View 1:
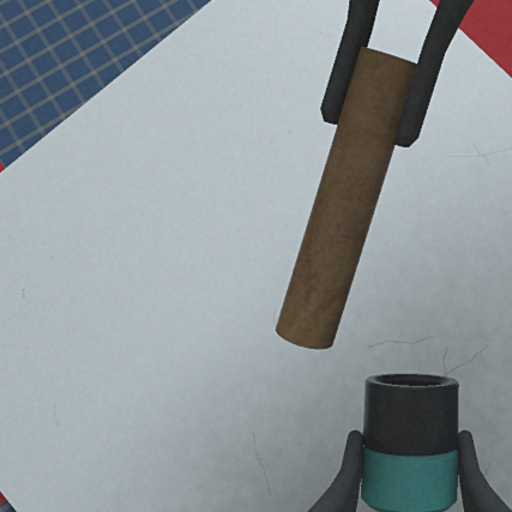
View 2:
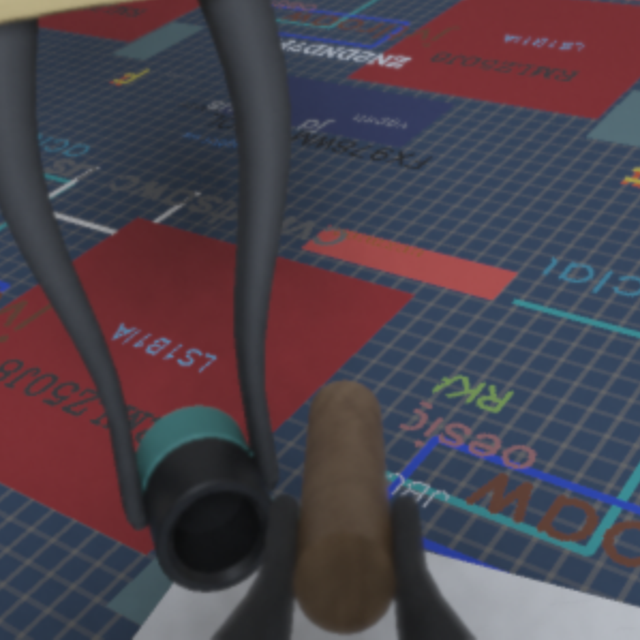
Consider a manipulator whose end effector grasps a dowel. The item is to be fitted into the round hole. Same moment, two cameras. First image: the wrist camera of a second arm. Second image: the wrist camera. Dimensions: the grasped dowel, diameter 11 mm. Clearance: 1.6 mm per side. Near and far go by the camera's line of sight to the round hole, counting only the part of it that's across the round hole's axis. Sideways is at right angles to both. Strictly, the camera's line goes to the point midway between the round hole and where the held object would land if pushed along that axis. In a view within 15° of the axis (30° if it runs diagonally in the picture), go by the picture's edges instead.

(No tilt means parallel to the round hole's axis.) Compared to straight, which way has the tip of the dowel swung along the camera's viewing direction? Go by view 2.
Away from the camera

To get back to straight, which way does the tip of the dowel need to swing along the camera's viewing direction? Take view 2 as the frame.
Toward the camera

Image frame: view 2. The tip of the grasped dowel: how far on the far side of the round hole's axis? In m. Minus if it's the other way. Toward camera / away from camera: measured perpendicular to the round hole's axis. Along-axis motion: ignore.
-0.0158

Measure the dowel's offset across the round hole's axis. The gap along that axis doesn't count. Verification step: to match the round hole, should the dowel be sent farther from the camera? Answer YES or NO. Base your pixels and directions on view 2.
YES

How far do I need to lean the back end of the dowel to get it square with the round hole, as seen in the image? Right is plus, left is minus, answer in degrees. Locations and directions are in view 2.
12°
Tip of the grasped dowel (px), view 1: (304, 335)
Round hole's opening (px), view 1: (411, 379)
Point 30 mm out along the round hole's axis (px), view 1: (415, 236)
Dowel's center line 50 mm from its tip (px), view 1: (385, 72)
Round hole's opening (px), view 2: (218, 537)
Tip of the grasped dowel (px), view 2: (345, 416)
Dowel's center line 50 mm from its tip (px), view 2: (344, 570)
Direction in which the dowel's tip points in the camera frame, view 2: [0.01, 0.00, 1.00]
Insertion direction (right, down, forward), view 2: [-0.29, -0.20, 0.93]
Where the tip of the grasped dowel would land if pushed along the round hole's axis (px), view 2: (324, 382)
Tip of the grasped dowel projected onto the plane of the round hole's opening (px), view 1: (301, 395)

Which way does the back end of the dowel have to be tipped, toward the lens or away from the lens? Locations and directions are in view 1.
Away from the lens

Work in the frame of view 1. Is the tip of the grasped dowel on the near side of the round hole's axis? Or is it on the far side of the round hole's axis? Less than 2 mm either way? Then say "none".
Near side

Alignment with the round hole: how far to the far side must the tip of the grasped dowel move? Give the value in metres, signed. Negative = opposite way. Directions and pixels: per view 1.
+0.0204
